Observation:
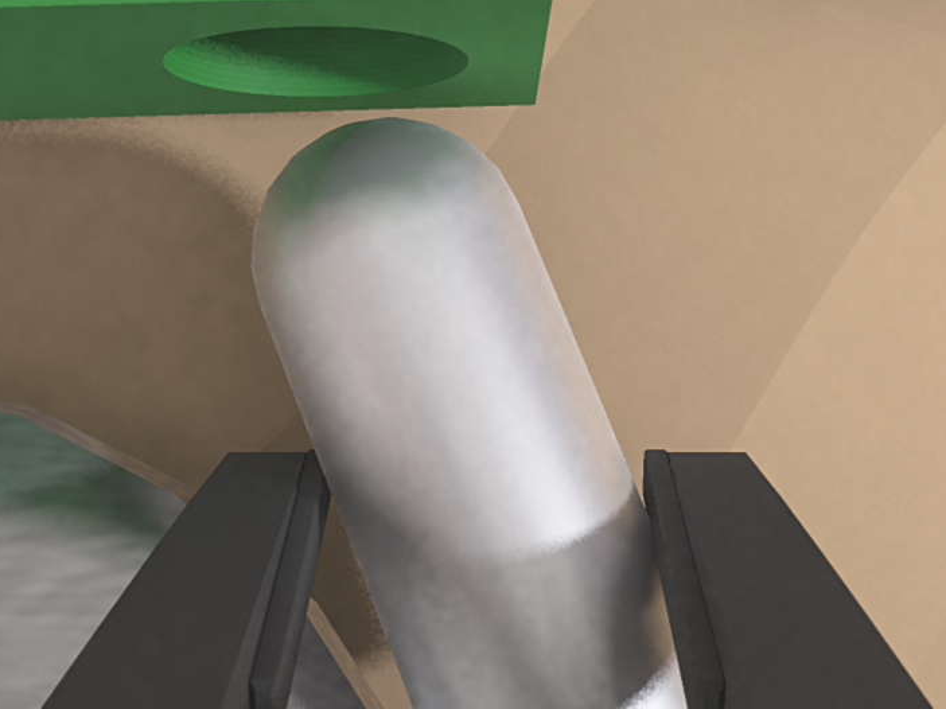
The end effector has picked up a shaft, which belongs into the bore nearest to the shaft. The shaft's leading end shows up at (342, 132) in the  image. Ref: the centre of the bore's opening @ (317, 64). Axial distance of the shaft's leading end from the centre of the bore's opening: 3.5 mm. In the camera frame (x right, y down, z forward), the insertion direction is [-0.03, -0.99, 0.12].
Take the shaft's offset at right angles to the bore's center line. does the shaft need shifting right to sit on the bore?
no
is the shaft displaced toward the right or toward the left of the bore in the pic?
toward the right
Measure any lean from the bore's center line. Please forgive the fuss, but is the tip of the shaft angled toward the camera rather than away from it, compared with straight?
No
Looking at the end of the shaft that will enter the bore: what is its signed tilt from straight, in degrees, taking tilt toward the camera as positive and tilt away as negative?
-5°
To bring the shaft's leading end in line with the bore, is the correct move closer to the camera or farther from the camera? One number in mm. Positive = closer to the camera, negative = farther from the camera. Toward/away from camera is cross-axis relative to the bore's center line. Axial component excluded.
9.0
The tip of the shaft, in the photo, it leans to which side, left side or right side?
left
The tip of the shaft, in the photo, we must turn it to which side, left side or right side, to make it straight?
right
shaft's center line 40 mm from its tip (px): (531, 610)
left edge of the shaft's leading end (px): (316, 142)
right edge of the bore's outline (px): (468, 64)
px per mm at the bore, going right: 13.6
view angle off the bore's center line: 77°
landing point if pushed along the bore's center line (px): (341, 90)
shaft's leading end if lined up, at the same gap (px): (318, 110)
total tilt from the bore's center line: 21°
